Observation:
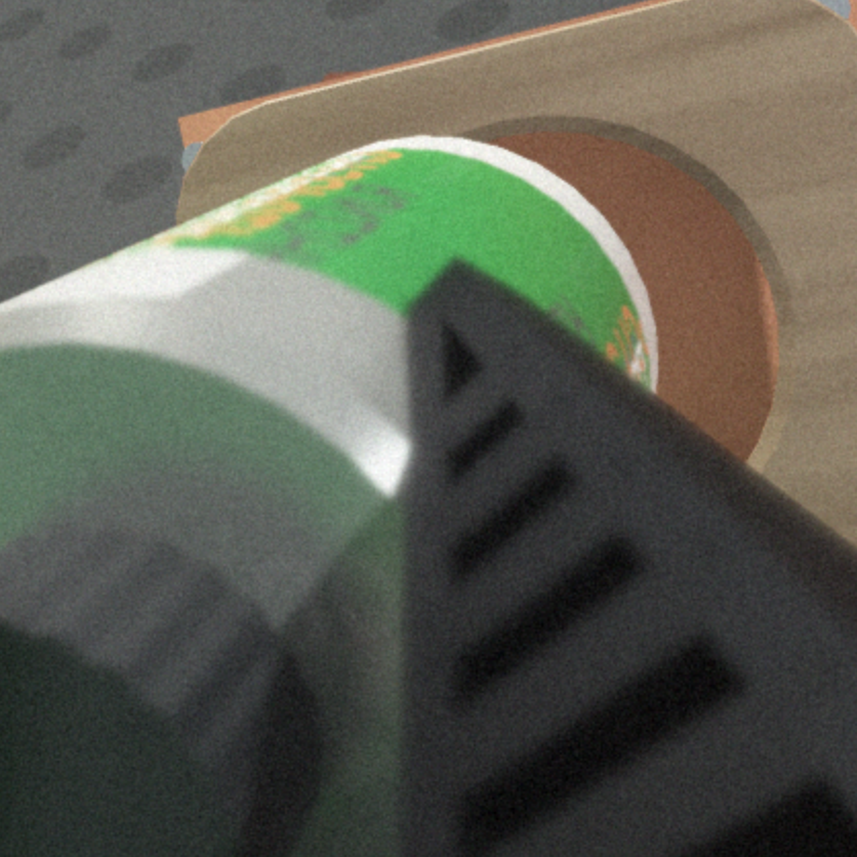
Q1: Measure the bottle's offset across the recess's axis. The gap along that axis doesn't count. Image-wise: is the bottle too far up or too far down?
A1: Too far up

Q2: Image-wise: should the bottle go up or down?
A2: Down

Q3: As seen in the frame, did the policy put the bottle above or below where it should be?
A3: Above

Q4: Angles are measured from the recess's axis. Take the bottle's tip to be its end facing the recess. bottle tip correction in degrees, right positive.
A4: -3.9

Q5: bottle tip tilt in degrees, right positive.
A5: 3.9

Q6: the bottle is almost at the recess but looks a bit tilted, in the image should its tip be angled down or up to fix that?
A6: its tip should be angled down.

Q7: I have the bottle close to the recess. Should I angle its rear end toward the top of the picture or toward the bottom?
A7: Top

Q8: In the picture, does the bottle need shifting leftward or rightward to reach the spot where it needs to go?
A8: It needs shifting rightward.
